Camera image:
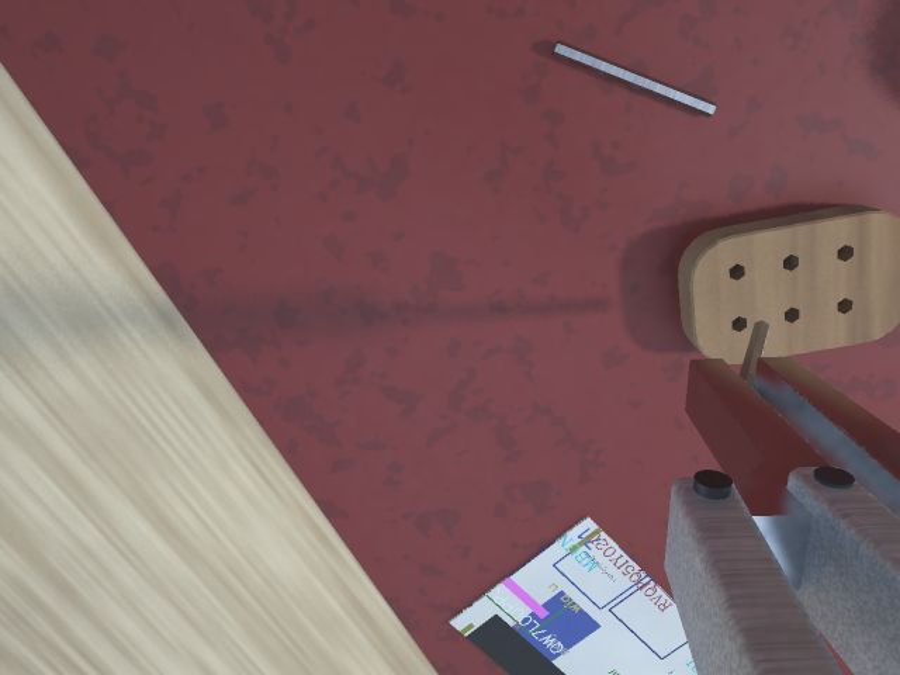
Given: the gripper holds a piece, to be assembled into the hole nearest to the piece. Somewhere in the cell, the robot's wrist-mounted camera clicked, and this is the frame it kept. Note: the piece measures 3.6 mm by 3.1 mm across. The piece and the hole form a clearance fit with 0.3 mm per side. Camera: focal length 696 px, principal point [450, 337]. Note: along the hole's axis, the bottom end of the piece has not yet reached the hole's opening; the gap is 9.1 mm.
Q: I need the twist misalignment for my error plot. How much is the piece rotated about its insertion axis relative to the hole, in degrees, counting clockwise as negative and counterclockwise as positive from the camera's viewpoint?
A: -9°
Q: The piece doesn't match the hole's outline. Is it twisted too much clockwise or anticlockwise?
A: clockwise
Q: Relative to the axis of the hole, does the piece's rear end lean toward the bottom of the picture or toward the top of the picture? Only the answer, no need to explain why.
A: Down
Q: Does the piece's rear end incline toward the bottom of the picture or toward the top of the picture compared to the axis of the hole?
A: Down
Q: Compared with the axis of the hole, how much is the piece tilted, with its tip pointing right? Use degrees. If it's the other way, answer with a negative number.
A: 28
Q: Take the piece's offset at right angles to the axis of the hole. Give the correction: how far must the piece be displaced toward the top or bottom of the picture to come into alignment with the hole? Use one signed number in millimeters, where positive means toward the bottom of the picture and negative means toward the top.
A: +2.4 mm
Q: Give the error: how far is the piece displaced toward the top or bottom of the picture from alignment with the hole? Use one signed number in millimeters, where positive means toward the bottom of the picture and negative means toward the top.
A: -2.4 mm
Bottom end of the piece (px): [761, 326]
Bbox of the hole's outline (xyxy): [731, 316, 747, 331]
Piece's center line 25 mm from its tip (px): [748, 375]
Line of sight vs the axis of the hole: 29°
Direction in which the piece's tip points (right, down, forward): [0.46, -0.40, 0.79]
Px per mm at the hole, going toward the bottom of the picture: 3.9
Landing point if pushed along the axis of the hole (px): [745, 314]
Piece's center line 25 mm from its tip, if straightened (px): [816, 368]
